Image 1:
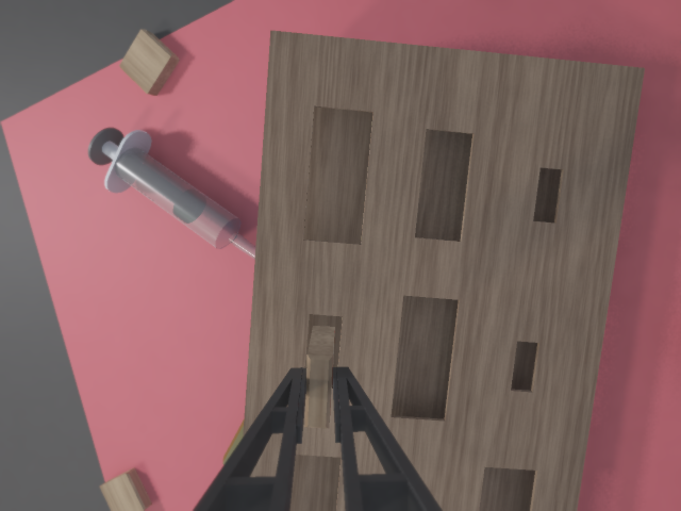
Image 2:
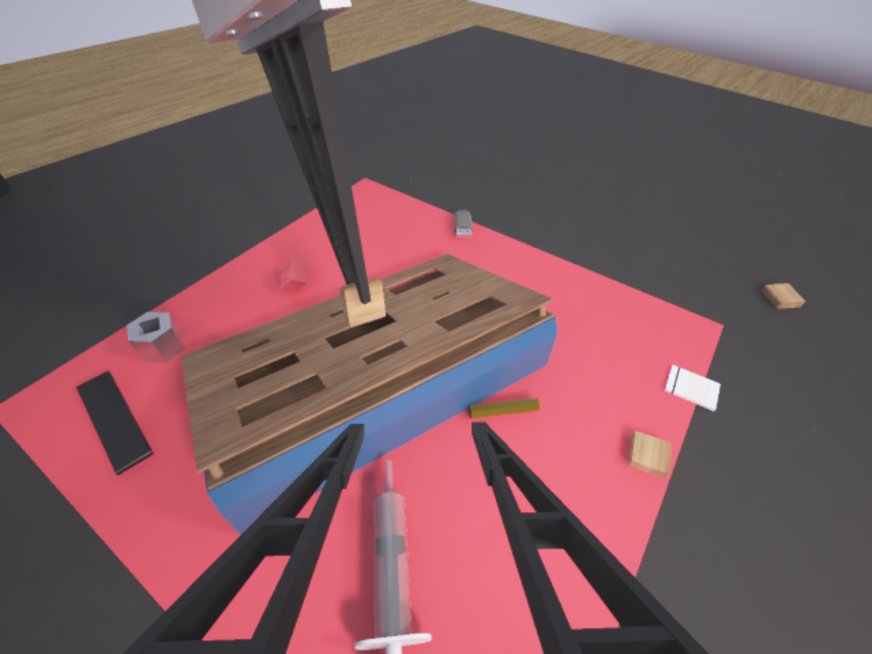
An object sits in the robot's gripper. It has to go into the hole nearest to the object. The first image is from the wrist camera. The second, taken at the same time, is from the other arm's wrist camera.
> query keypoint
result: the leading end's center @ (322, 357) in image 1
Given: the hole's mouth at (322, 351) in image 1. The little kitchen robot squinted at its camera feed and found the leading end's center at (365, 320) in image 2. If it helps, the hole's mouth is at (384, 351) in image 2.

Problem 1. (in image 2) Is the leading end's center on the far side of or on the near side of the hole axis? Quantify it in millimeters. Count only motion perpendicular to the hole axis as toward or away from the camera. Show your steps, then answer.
Image 2: leading end at (365, 320), hole at (384, 351)
Image 1: leading end at (322, 357), hole at (322, 351)
Let g be the gap along the axis, d the offset away from image 2's camera, and s the offset to the right in image 2
s ≈ -5.2 mm
In image 2 it looks 19.1 mm out along the axis: 0.86 g + 0.52 d + 0.01 s = 19.1
In image 1 it looks 0.0 mm across the axis (right is positive): 0.93 d - 0.36 s = 0.0
Solving: g = 23.5 mm, d = -2.0 mm
Answer: 2.0 mm to the near side
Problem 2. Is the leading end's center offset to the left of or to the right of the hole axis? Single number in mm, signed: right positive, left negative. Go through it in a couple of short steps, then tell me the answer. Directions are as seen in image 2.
Leading end at (365, 320), hole at (384, 351)
Gap along the axis ≈ 23.6 mm
Pushed straight in, it lands at (375, 355)
Its miss has a component of 9.0 px left
Scale that way ≈ 1.73 px/mm
Offset = 9.0 / 1.73 = 5.2 mm
Answer: -5.2
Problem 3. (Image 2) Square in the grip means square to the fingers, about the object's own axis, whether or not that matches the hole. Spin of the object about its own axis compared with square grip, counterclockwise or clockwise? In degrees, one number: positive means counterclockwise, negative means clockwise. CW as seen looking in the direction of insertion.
-3
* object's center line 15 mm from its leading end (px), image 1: (319, 380)
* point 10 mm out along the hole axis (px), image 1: (322, 360)
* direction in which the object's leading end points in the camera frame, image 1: [0.02, -0.24, 0.97]
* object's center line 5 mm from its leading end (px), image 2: (364, 312)
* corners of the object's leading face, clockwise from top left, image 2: (347, 324), (379, 313), (383, 317), (351, 327)
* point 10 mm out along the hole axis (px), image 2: (380, 336)
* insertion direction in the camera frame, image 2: [0.17, 0.85, 0.49]
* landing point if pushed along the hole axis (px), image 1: (322, 336)
